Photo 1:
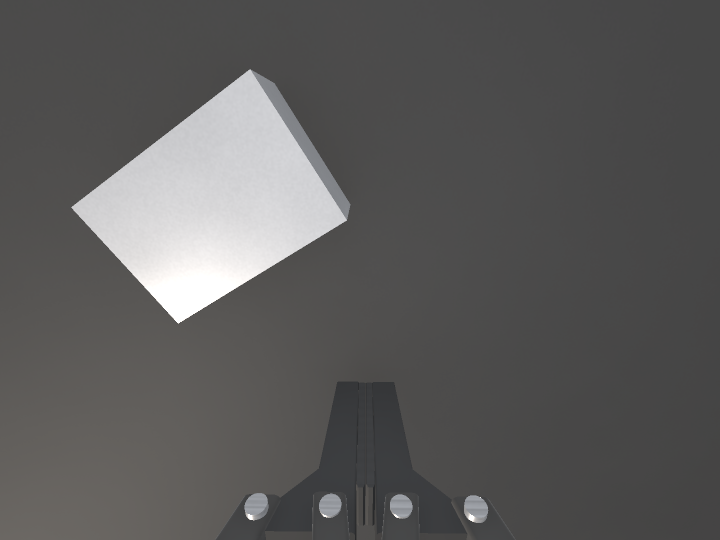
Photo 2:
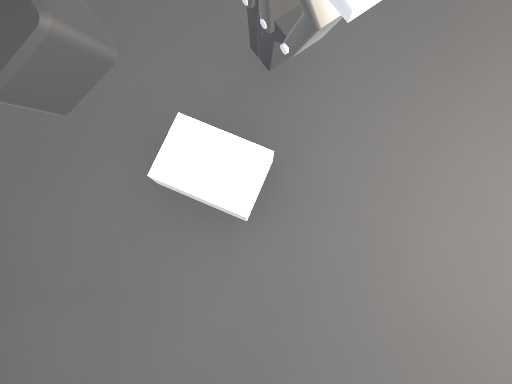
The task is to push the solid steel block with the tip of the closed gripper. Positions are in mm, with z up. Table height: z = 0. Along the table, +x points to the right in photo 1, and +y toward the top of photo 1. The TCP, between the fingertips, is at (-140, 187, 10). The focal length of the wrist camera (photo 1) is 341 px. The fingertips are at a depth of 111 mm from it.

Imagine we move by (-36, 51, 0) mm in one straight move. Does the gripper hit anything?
Yes

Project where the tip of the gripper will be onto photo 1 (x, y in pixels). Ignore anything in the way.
(233, 248)

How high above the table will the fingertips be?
10 mm

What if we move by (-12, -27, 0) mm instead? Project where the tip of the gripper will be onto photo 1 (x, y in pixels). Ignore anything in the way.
(330, 458)

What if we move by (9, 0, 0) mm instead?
(394, 399)

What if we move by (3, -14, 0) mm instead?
(374, 431)
